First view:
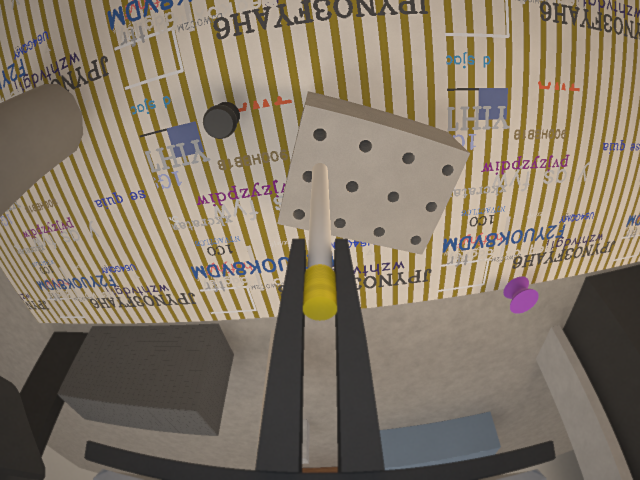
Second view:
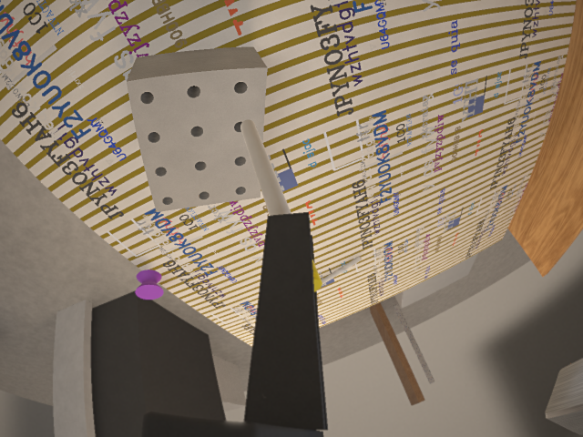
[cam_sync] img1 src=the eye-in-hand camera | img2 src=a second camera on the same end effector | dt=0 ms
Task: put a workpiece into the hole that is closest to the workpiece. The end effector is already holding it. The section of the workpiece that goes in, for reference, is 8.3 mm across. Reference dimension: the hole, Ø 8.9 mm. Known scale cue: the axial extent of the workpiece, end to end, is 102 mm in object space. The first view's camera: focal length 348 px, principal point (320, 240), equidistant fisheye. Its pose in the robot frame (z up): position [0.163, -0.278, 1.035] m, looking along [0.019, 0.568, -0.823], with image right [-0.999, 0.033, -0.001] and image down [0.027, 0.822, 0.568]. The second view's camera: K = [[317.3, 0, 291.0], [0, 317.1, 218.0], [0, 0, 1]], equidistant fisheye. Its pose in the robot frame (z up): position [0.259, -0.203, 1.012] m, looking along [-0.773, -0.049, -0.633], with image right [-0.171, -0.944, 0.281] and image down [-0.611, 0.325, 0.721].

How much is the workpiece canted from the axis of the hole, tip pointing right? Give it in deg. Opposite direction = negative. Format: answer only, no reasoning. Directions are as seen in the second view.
0

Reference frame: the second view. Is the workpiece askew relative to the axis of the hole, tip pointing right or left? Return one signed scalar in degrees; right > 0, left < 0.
0

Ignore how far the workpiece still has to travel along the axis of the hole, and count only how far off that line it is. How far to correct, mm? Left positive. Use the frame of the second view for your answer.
-4.1 mm
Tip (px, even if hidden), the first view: (319, 169)
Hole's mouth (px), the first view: (319, 134)
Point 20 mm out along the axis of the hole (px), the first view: (319, 144)
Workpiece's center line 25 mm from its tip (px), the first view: (319, 189)
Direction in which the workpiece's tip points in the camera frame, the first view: [0.00, -0.56, 0.83]
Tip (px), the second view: (247, 125)
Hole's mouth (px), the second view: (240, 87)
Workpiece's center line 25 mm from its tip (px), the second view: (256, 151)
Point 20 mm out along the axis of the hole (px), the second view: (245, 100)
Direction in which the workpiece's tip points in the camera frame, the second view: [-0.29, -0.72, 0.63]
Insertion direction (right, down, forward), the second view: [-0.28, -0.72, 0.63]
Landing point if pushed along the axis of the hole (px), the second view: (234, 89)
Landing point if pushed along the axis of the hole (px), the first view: (320, 140)

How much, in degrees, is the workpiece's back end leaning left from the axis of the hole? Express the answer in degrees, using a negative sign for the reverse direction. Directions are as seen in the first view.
0

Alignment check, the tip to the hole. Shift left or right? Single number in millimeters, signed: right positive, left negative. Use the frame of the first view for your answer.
-0.1
